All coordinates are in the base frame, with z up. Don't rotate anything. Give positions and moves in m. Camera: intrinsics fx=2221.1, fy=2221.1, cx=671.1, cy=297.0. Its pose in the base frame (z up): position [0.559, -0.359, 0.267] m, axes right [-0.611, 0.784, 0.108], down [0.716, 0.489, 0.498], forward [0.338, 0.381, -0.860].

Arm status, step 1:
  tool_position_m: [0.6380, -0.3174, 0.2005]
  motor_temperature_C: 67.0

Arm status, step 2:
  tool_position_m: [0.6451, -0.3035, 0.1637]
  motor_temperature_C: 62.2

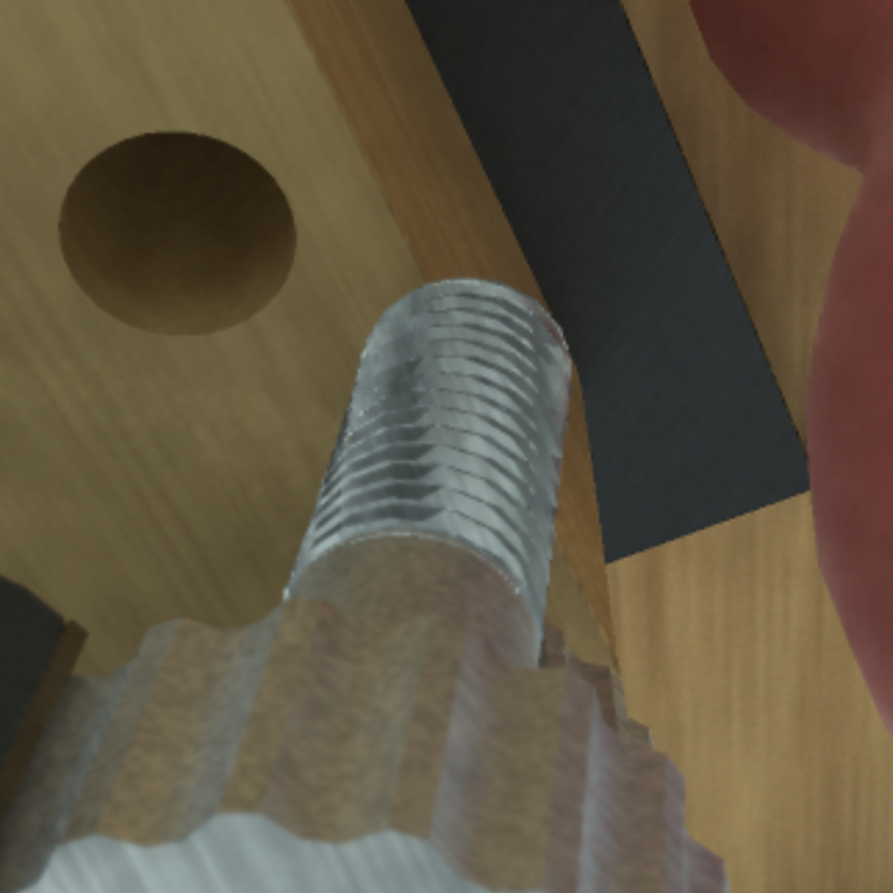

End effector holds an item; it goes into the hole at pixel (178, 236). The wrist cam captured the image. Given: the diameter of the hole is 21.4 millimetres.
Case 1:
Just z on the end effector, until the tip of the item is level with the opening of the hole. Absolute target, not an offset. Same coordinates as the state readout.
[0.6451, -0.3035, 0.1581]
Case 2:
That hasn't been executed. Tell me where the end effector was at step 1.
[0.6380, -0.3174, 0.2005]
